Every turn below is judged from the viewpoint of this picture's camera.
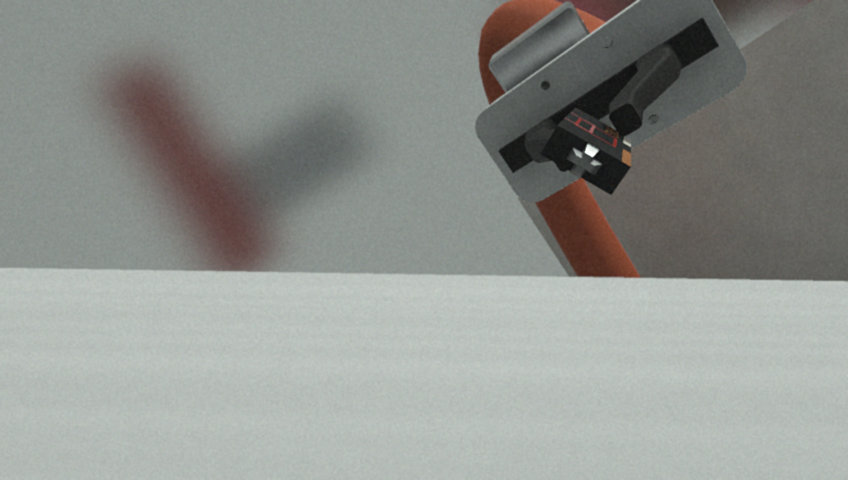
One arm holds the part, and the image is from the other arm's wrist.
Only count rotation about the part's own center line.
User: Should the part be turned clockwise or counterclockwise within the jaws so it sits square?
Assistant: clockwise

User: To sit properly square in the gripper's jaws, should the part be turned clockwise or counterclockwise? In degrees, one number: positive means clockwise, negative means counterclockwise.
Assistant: 28
